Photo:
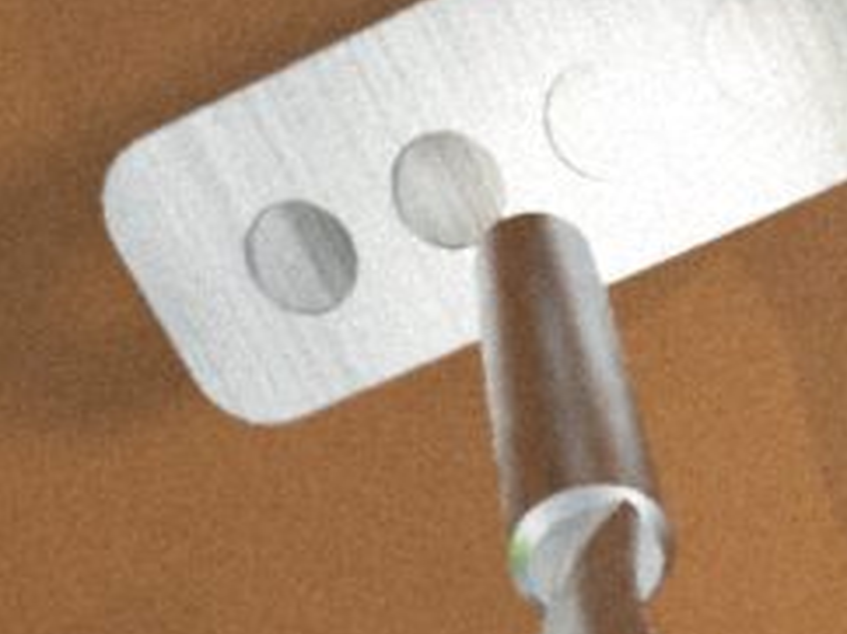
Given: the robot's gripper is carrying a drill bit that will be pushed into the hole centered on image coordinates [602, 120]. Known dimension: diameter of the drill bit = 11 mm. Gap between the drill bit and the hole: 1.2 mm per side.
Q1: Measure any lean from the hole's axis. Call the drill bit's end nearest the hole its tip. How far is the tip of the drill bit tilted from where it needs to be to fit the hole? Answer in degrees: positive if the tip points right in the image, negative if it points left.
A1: -16.2°
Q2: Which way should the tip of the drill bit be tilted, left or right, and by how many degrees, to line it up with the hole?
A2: Right, 16.2 degrees
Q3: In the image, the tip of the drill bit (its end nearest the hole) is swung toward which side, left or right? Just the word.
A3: left
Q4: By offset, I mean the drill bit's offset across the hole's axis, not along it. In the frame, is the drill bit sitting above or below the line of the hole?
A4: Below
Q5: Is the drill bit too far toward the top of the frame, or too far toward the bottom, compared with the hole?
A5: Too far toward the bottom
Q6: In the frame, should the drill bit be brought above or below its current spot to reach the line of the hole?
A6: Above
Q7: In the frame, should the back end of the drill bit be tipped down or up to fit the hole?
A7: up
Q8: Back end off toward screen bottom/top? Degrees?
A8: Toward screen bottom, 13.3°
